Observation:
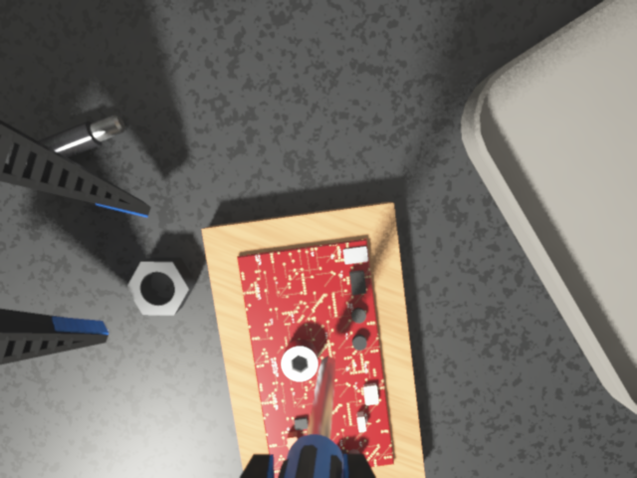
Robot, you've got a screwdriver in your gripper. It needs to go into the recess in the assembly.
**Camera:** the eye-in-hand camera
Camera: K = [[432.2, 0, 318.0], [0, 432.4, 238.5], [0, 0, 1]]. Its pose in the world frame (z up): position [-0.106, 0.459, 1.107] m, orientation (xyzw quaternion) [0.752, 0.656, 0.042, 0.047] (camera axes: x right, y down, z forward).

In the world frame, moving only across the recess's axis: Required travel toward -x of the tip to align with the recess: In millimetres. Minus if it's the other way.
0
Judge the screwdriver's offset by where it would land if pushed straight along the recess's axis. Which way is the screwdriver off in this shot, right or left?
It's off to the right.
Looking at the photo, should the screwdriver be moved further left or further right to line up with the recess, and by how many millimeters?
Further left, 13 mm
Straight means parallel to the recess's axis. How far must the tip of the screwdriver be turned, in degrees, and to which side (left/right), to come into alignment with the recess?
4.1 degrees, left
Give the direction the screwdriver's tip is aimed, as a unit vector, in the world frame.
[0.10, 0.06, -0.99]
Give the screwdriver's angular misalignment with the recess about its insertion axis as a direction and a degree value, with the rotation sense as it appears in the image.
clockwise 7.8 deg
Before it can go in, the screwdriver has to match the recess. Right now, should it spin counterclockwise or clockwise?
counterclockwise
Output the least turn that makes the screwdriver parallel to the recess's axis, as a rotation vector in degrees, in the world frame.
[-3, 6, 0]
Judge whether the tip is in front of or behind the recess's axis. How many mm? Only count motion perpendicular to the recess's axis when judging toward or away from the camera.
in front, 2 mm
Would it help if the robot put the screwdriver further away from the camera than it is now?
Yes
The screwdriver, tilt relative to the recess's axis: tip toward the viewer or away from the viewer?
away
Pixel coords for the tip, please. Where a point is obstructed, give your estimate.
(328, 363)
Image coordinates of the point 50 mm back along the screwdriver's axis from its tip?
(321, 411)
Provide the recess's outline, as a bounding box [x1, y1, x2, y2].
[291, 356, 307, 371]
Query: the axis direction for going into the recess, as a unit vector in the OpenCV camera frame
[0.00, -0.13, 0.99]
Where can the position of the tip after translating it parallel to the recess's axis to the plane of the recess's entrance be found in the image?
(328, 360)
